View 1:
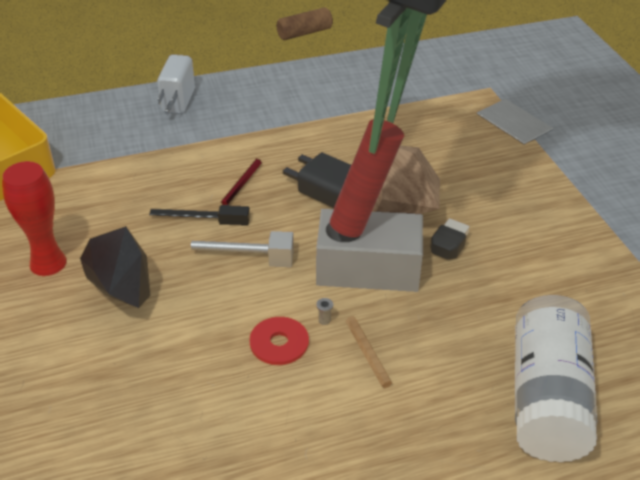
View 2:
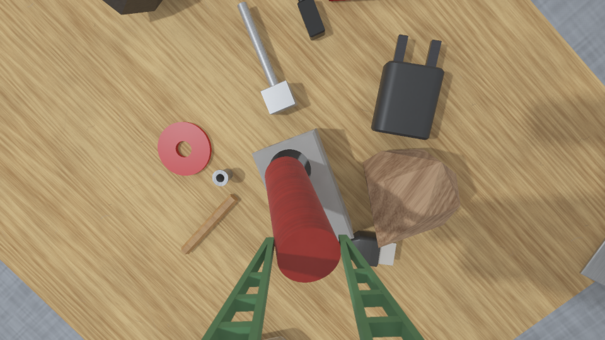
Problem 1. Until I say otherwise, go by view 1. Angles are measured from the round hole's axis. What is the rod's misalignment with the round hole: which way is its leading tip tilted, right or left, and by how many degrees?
Left, 17 degrees

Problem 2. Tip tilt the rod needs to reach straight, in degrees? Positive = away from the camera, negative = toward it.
+8°

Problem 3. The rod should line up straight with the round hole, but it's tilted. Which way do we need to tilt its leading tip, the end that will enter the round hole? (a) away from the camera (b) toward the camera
a

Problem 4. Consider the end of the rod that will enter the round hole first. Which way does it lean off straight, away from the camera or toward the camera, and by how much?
Toward the camera, 8°

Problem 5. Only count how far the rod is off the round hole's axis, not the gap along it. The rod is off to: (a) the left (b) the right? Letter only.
b

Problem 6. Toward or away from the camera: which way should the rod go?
Away from the camera
